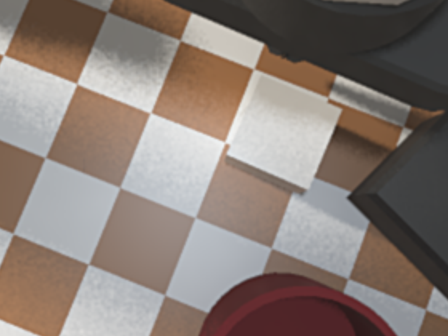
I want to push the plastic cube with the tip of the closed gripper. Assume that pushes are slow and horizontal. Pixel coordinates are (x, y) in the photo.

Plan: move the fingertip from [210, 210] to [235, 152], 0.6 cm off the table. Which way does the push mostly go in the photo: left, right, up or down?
up

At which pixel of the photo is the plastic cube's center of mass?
[280, 136]

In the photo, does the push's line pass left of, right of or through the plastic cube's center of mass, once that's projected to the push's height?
Left of it

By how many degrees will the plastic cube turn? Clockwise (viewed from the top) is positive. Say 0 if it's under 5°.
11
